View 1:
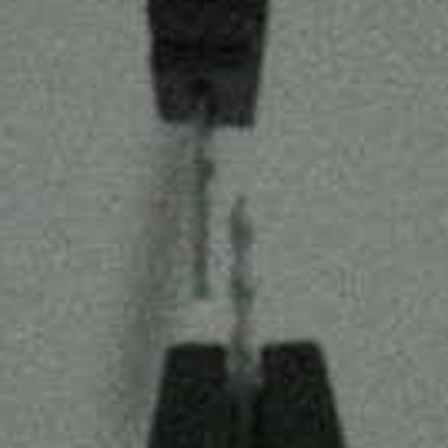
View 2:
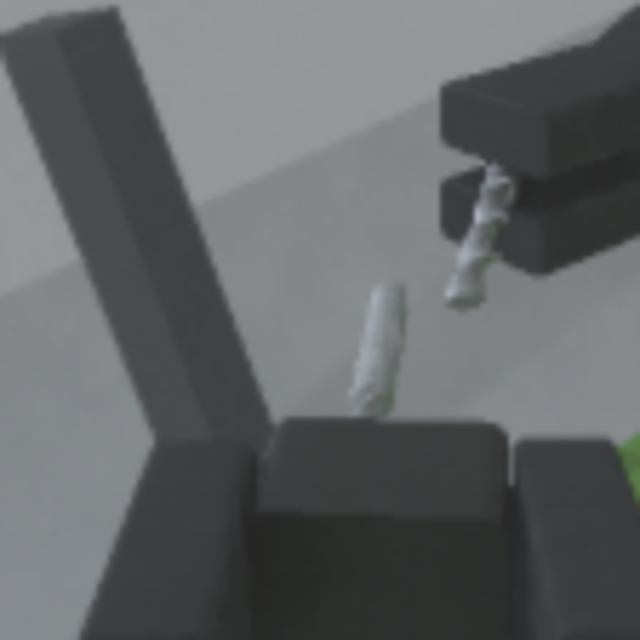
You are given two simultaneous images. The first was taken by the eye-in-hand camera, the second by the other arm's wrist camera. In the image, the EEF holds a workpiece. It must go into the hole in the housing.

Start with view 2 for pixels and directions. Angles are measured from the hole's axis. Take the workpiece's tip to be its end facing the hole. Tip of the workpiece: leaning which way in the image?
Left
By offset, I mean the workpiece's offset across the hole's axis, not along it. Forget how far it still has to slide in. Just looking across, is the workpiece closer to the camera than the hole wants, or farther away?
closer
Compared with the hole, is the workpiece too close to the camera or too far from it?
Too close
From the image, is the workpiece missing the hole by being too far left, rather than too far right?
No
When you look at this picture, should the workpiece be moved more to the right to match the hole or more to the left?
left
